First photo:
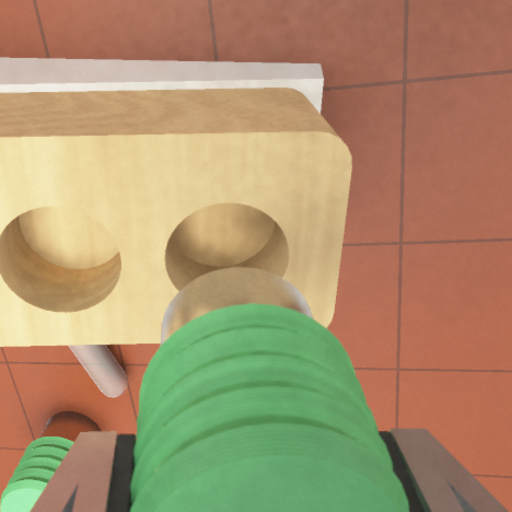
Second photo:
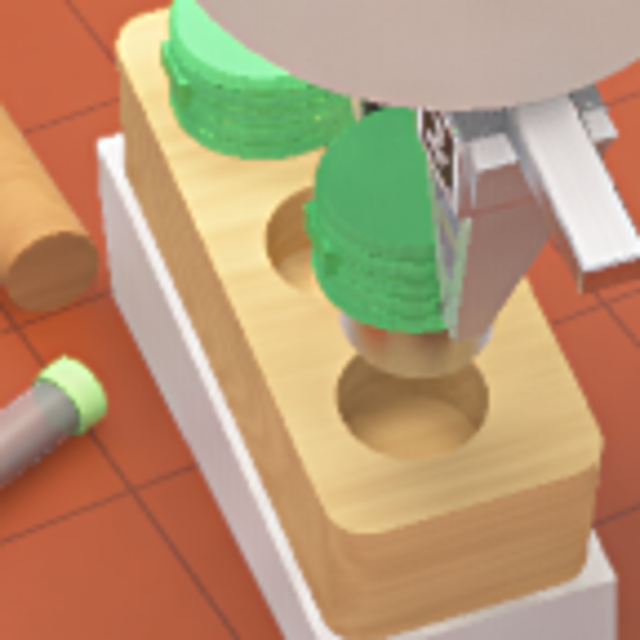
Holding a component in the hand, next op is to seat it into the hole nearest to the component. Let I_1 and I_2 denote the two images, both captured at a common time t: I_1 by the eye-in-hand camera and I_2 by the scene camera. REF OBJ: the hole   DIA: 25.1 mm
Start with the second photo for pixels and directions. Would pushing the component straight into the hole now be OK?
Yes. It's lined up and straight, so push it straight in.
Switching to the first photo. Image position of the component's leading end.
(236, 327)
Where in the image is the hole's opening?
(226, 258)
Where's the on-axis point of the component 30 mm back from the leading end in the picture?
(260, 497)
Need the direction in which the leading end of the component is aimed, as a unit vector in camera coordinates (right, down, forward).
[-0.01, -0.43, 0.90]
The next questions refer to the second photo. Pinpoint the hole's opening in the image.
(412, 397)
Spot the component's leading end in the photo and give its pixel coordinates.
(417, 318)
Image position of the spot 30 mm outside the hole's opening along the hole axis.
(418, 286)
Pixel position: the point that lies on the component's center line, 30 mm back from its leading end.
(423, 201)
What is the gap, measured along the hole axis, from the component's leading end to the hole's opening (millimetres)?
21.5 mm
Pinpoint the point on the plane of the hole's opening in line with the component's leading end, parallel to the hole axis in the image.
(412, 396)
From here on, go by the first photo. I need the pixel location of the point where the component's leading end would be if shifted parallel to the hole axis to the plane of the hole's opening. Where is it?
(226, 258)
